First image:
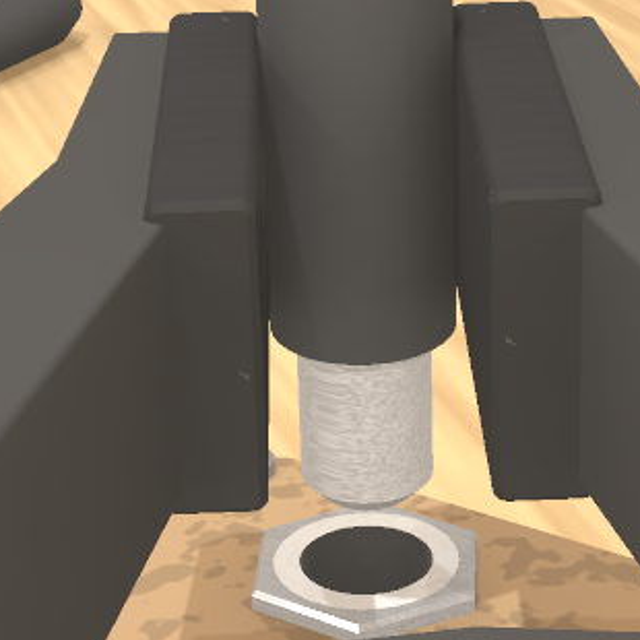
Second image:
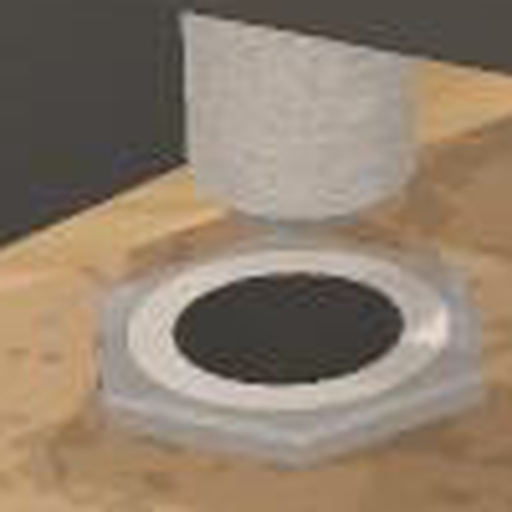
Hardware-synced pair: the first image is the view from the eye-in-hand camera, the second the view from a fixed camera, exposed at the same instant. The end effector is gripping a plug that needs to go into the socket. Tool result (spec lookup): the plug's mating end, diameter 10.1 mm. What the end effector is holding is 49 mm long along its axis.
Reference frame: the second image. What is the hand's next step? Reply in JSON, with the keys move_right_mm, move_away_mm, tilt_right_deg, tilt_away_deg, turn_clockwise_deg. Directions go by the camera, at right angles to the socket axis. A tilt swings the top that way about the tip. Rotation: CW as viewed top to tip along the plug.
{"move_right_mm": -1.0, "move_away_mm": 0.2, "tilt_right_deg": -1, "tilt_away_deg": 0, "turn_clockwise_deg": 0}
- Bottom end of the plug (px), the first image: (367, 486)
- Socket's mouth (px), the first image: (366, 559)
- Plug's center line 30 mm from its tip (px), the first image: (357, 122)
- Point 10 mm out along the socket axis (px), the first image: (363, 445)
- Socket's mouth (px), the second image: (288, 328)
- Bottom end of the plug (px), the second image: (303, 193)
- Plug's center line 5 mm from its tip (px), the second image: (299, 94)
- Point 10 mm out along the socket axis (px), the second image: (276, 133)
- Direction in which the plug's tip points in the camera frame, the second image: [0.05, 0.88, 0.47]
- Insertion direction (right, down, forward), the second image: [0.07, 0.89, 0.46]
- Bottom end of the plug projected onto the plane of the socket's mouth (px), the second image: (310, 329)
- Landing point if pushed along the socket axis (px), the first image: (369, 566)
